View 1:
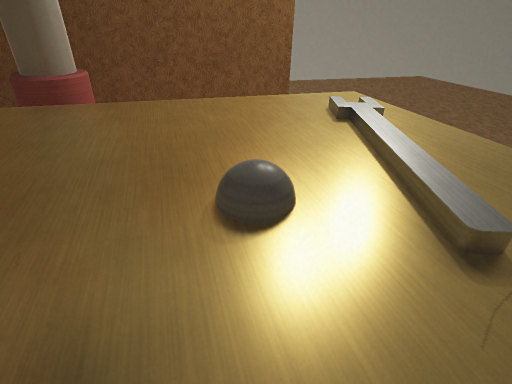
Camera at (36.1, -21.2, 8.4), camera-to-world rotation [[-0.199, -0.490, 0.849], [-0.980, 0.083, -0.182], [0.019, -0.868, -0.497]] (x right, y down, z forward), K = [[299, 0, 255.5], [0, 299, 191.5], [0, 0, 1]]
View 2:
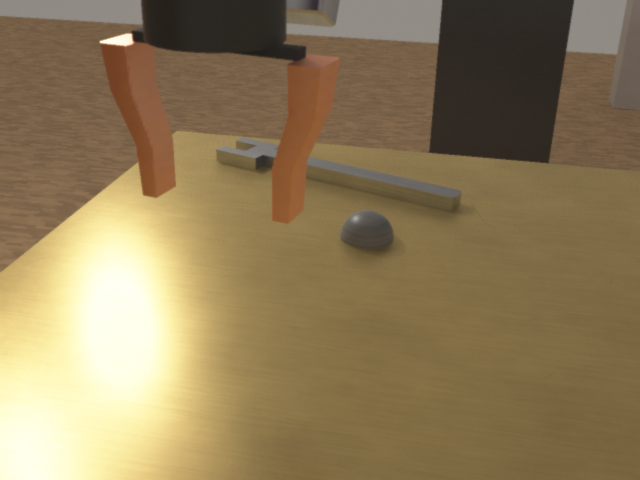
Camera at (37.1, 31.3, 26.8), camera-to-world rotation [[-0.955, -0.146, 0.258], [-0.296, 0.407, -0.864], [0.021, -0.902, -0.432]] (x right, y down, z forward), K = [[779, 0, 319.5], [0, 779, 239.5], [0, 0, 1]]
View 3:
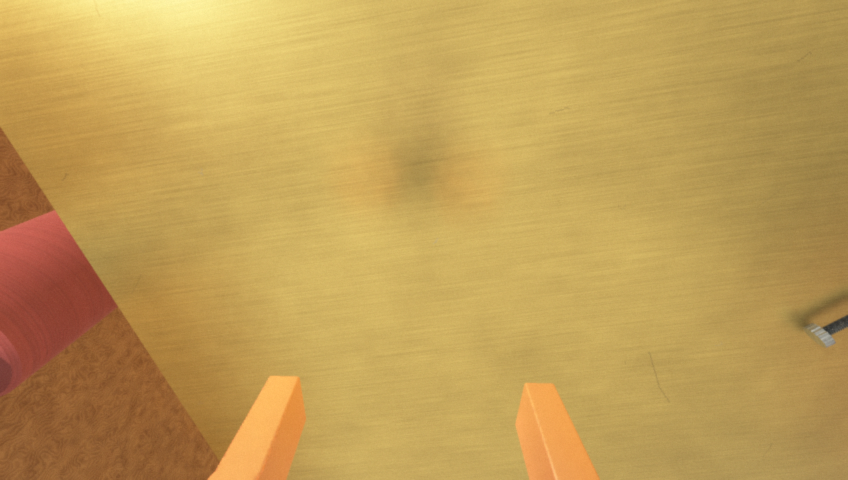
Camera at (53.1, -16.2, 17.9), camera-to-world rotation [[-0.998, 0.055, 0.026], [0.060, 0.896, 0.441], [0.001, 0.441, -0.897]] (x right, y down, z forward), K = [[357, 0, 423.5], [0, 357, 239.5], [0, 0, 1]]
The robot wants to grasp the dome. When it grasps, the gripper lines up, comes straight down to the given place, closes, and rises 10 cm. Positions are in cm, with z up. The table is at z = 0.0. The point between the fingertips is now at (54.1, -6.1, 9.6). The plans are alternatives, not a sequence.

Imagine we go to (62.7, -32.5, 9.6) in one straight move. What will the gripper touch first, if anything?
Nothing

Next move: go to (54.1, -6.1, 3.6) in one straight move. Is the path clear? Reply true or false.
true

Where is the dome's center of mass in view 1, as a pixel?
(255, 186)

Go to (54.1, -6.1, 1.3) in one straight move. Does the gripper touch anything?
No
